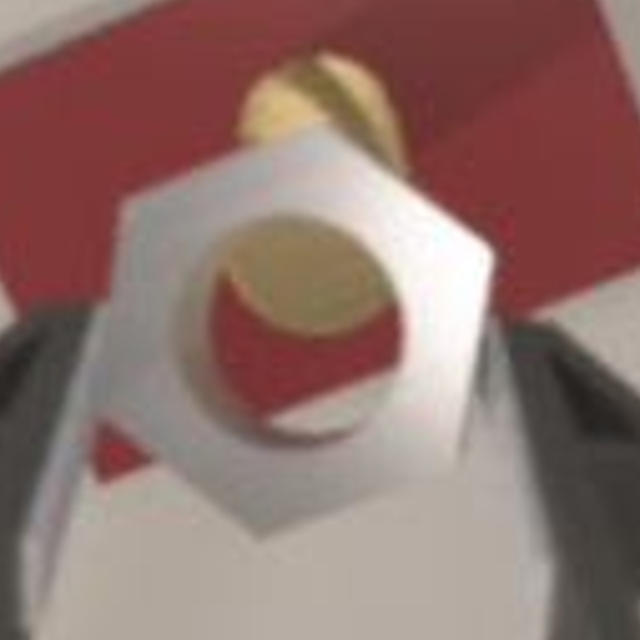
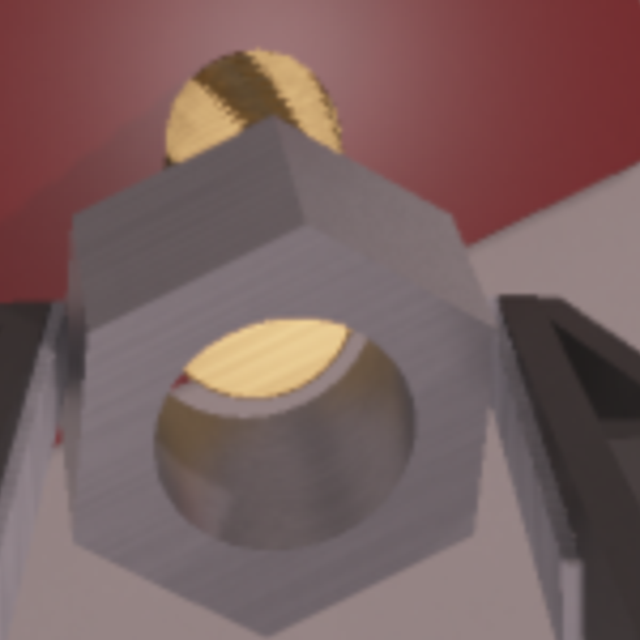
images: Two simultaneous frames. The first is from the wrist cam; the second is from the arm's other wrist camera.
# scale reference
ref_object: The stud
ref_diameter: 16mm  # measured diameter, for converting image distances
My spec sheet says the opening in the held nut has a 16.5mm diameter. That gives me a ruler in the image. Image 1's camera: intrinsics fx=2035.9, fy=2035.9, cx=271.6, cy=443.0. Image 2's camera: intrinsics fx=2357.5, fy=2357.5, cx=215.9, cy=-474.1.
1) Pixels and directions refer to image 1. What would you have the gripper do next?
Swing the held nut's tail end 8 degrees to the right and 14 degrees away from the viewer, pivoting on its leading end. Move the held nut 3.2 mm toward the viewer. Then guide it straight on.
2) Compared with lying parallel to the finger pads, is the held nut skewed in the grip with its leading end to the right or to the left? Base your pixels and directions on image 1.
right
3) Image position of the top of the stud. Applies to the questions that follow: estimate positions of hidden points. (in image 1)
(318, 243)
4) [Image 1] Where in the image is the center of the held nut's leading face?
(314, 324)
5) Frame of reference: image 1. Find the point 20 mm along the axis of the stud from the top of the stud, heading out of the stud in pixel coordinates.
(318, 315)
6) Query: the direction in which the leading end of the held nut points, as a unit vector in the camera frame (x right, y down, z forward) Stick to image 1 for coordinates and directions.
[0.15, -0.11, 0.98]
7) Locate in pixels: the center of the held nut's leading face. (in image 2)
(254, 310)
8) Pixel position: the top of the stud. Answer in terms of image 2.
(253, 297)
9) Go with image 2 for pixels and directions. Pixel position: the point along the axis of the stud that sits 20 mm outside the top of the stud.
(252, 405)
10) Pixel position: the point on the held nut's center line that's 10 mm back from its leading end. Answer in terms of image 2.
(276, 401)
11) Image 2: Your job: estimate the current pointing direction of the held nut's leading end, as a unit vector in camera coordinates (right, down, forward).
[-0.13, -0.26, 0.96]
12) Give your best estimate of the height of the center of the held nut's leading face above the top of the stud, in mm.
11.9 mm
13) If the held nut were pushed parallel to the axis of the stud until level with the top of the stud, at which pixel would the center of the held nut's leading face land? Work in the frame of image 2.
(254, 253)
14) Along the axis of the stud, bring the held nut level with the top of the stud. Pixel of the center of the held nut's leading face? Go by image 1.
(315, 281)
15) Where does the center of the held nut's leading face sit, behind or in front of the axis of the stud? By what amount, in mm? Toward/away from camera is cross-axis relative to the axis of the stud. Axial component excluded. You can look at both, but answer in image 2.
in front, 3.2 mm
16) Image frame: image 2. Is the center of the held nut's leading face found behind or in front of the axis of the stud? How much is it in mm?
in front, 3.2 mm
